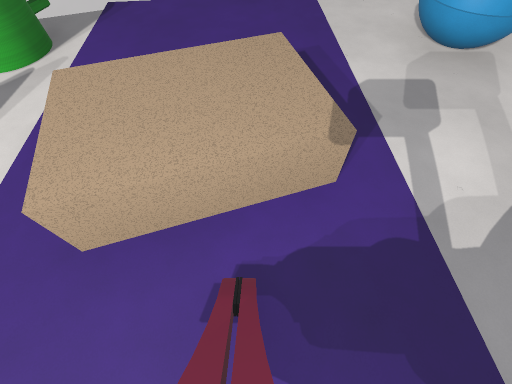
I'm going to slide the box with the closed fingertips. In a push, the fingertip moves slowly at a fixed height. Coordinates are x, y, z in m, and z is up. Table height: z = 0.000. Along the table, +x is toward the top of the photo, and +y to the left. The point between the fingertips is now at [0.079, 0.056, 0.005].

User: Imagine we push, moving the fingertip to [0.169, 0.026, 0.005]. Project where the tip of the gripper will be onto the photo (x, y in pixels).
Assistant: [287, 150]

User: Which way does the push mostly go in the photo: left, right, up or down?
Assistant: up

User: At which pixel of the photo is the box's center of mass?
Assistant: [195, 126]

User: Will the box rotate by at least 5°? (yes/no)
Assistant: yes
